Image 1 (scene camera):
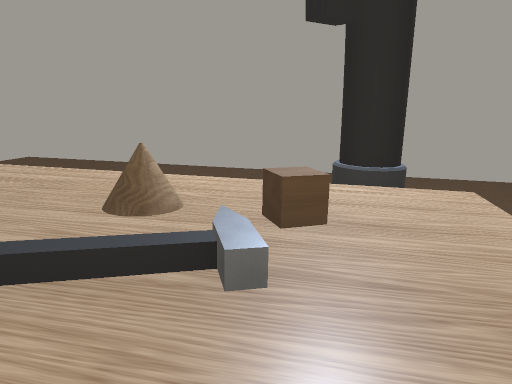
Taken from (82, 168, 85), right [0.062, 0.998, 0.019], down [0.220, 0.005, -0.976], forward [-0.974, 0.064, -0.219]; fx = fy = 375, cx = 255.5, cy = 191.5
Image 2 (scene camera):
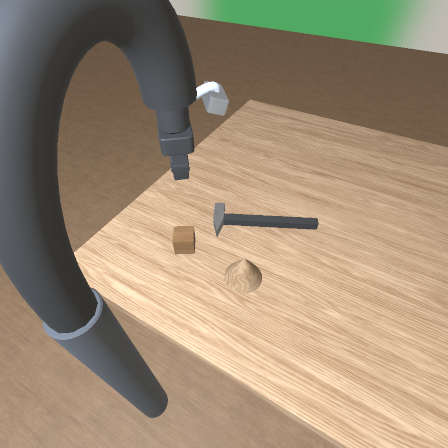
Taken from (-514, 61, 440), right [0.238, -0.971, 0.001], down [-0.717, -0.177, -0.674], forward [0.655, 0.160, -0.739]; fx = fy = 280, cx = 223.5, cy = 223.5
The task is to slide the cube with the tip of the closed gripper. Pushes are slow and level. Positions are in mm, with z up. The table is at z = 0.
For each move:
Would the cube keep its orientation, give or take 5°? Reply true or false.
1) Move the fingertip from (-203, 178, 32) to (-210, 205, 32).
false
